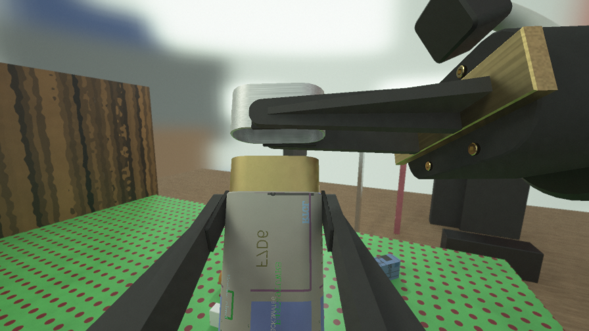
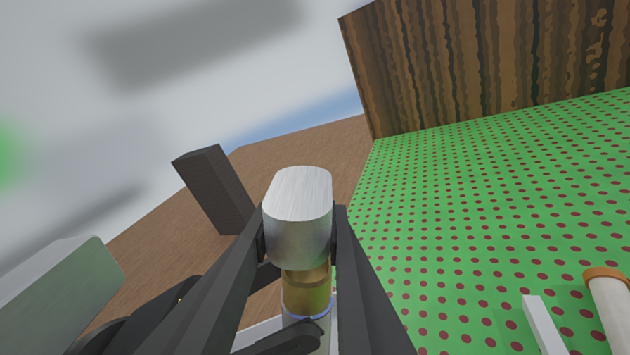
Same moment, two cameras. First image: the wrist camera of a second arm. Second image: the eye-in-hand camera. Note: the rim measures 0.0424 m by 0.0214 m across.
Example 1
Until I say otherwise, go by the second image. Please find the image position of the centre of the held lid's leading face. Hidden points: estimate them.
[301, 230]
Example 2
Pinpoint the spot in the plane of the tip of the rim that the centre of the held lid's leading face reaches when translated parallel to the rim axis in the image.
[301, 251]
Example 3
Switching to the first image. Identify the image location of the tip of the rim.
[275, 160]
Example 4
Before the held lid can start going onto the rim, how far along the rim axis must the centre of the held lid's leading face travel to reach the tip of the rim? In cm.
1.2 cm
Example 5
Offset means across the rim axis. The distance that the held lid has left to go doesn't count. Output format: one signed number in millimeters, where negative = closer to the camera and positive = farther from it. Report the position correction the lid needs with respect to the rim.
3
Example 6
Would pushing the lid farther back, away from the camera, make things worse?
No
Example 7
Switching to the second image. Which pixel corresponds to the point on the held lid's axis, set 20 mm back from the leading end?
[300, 190]
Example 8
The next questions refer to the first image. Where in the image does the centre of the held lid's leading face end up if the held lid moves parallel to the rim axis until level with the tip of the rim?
[277, 159]
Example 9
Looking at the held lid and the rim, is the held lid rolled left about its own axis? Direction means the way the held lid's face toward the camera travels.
Yes
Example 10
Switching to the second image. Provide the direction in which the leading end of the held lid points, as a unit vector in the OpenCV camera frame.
[-0.01, 0.91, 0.42]
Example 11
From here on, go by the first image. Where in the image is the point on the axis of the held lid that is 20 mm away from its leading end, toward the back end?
[278, 99]
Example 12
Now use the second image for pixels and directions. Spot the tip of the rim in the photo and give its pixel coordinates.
[307, 250]
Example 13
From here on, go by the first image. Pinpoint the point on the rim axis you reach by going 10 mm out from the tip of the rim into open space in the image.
[276, 141]
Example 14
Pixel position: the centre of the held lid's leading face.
[278, 136]
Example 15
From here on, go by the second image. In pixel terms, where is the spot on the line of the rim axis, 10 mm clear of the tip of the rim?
[307, 232]
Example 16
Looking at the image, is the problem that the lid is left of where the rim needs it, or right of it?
It's left of it.
